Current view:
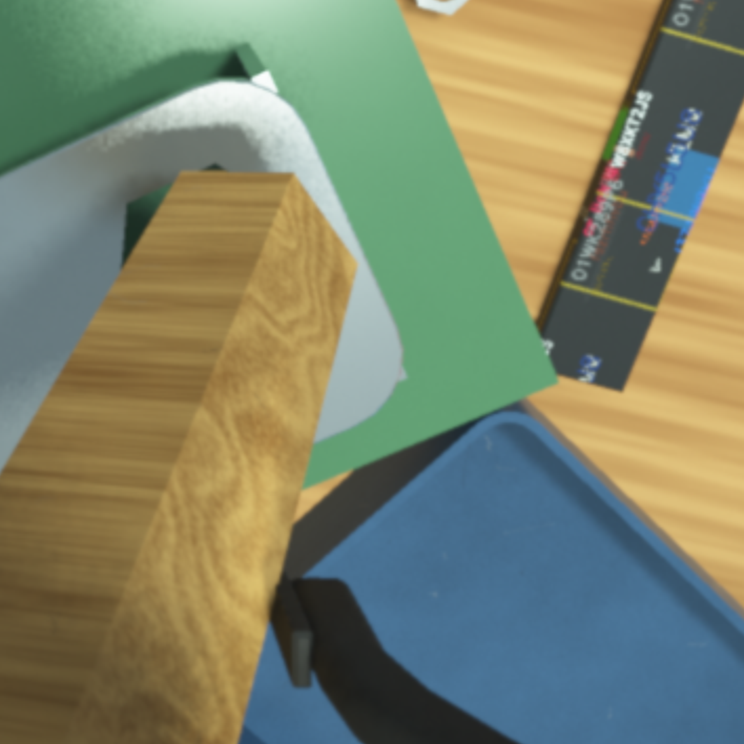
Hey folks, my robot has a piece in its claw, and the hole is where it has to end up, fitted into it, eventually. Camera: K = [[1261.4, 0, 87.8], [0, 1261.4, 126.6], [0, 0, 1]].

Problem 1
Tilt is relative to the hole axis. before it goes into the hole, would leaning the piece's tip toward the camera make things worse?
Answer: yes
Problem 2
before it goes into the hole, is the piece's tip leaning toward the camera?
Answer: yes
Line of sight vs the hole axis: 20°
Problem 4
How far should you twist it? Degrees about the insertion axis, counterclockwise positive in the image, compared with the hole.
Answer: +19
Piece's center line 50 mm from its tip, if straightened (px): (292, 412)
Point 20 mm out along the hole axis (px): (215, 297)
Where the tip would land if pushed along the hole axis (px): (225, 198)
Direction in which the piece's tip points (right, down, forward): [0.31, -0.37, 0.88]
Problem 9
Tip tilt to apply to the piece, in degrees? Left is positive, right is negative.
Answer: +19°
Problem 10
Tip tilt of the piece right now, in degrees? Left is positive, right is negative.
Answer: -19°
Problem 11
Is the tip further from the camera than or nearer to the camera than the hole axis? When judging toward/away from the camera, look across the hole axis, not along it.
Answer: Nearer
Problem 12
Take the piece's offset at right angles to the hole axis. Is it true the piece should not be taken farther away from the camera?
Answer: No
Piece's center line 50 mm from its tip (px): (159, 462)
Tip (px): (245, 260)
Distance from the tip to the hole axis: 11 mm
